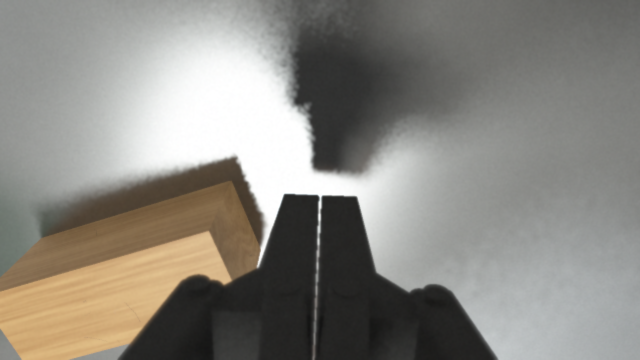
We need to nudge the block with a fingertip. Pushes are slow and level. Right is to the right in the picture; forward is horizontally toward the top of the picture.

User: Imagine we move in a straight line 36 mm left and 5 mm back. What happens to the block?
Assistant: It slides, and turns counterclockwise by about 10° (seen from above).
